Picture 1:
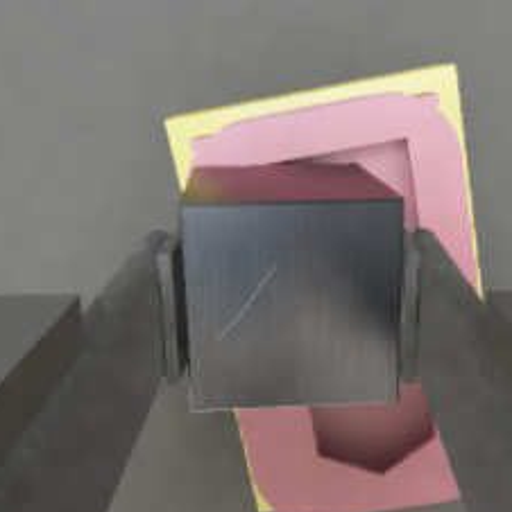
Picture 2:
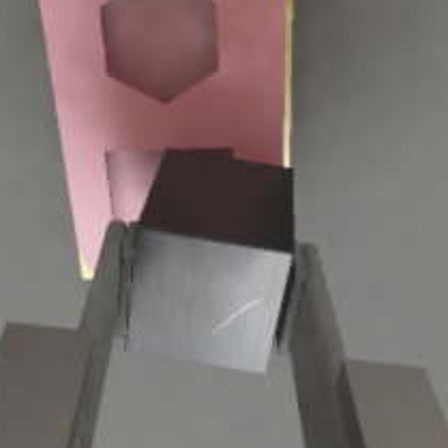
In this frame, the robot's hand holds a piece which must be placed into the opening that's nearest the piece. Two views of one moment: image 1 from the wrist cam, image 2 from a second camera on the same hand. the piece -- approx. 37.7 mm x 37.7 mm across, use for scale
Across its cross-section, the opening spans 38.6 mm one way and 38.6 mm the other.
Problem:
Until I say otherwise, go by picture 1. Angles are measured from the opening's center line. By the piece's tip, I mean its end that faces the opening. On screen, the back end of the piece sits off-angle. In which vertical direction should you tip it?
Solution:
Down

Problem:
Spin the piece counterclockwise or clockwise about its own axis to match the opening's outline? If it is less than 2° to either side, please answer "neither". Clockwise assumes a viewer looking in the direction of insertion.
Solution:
counterclockwise

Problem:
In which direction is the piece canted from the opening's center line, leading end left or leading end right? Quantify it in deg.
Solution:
left, 5.2°

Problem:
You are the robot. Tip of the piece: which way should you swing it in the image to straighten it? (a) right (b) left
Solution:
a

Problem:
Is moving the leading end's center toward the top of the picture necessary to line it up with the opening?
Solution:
yes

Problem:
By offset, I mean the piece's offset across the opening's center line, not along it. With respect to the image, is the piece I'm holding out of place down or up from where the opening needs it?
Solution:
down
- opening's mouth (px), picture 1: (339, 231)
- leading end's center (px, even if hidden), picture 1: (277, 243)
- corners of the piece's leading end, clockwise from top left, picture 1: (195, 168), (354, 164), (352, 313), (203, 319)
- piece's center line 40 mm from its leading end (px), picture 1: (289, 292)
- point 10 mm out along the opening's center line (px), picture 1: (341, 241)
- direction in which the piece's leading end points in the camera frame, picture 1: [-0.08, -0.28, 0.96]
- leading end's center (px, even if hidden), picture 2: (221, 213)
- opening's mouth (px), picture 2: (172, 207)
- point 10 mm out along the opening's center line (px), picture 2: (171, 222)
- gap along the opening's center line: 3.7 mm
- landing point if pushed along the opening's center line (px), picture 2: (220, 207)
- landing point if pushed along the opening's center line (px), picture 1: (277, 239)
